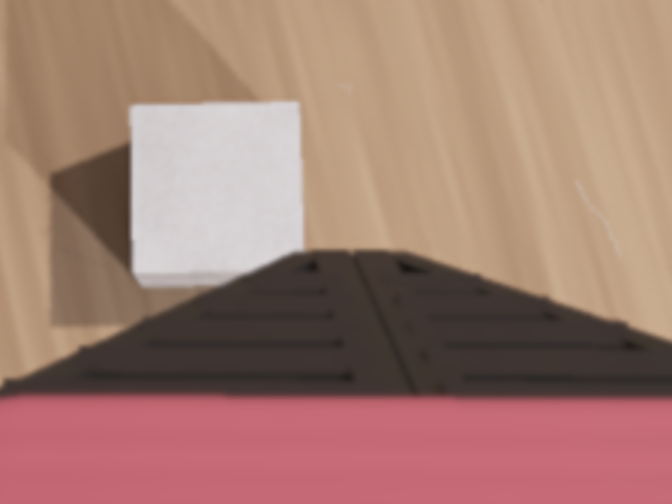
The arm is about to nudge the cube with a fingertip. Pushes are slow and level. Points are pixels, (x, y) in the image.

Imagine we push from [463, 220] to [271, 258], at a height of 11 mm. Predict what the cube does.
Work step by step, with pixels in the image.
In the image, it goes mostly left.
The center of mass is at [216, 199].
The push's line passes below the center of mass.
Pushing left, below the center of mass, turns it clockwise.
Answer: It slides, and turns clockwise by about 40° (seen from above).
